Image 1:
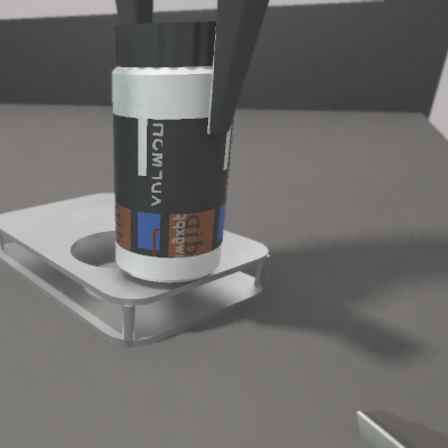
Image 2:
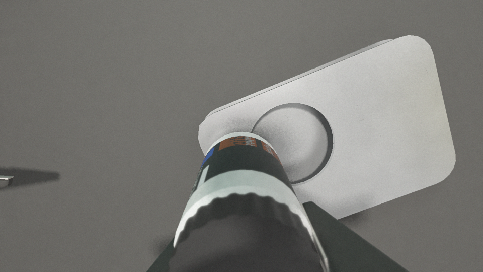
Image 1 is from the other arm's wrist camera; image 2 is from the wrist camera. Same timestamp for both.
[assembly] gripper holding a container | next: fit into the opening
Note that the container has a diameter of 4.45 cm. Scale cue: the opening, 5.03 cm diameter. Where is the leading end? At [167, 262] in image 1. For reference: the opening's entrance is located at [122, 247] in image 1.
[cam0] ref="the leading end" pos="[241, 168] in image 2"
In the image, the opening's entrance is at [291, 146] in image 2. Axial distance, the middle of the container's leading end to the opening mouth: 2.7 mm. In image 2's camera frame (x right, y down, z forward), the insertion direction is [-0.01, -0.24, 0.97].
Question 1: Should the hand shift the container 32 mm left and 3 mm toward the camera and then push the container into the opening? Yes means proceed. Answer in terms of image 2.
No. That move goes the wrong way. Move the container 32 mm right and 3 mm toward the camera. Then guide it straight in.
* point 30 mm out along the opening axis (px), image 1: [121, 184]
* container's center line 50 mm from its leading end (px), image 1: [172, 139]
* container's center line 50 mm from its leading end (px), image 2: [242, 213]
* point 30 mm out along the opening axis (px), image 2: [303, 163]
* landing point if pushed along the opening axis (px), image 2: [241, 166]
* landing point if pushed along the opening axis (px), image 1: [167, 268]
